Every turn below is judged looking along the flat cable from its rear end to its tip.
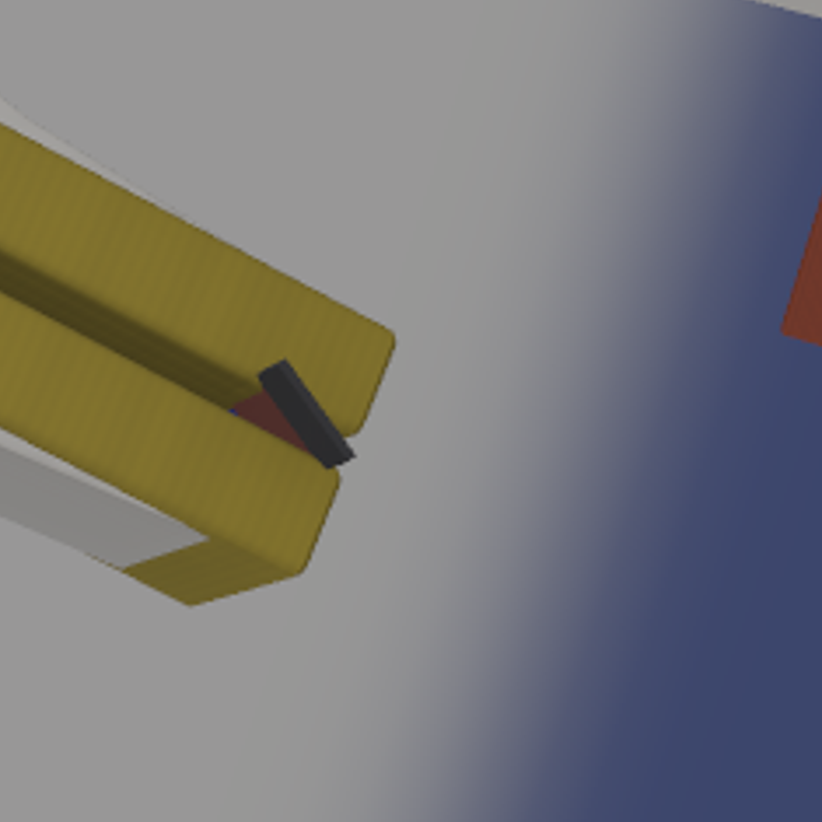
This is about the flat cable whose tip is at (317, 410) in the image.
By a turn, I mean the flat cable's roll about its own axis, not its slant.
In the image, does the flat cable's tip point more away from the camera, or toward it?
toward
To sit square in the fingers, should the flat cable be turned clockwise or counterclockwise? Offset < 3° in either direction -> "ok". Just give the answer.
clockwise
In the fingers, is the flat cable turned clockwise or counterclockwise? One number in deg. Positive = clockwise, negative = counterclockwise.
-28
